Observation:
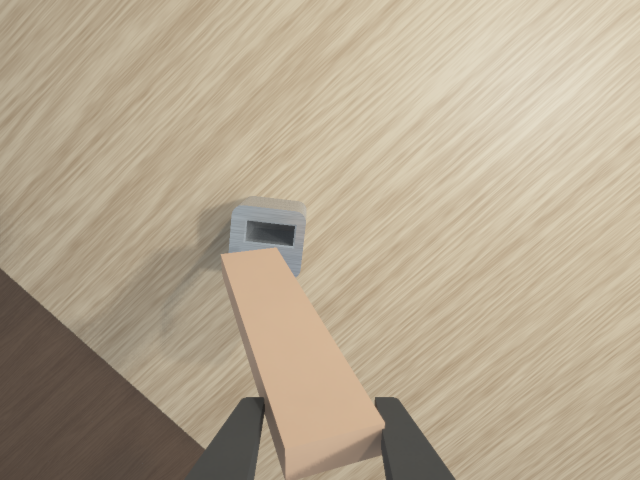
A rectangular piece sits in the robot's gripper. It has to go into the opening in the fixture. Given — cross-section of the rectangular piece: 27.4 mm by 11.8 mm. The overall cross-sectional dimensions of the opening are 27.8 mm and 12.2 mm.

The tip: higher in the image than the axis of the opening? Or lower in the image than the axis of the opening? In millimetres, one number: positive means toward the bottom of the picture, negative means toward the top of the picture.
+5.6
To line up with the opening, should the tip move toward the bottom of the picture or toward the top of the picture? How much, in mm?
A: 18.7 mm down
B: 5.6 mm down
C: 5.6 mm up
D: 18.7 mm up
C
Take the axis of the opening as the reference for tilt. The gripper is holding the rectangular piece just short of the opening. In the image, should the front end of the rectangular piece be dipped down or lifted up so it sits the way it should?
down
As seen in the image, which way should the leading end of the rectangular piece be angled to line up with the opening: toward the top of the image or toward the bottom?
bottom
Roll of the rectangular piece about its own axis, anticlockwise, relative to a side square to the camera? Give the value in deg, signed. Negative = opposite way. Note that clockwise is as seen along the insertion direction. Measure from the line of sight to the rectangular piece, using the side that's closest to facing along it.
-19
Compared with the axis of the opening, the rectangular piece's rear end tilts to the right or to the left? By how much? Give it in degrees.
right, 18°
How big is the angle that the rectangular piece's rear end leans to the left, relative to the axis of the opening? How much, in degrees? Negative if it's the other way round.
-18
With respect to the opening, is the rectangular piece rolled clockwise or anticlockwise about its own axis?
anticlockwise
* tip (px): [249, 261]
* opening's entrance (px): [270, 233]
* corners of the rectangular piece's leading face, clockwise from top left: [220, 254], [276, 247], [277, 268], [222, 276]
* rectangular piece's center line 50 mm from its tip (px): [273, 314]
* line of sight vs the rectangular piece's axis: 27°
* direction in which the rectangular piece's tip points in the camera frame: [-0.33, -0.38, 0.87]
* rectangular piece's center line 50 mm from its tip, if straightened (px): [232, 295]
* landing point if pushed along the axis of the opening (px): [259, 243]
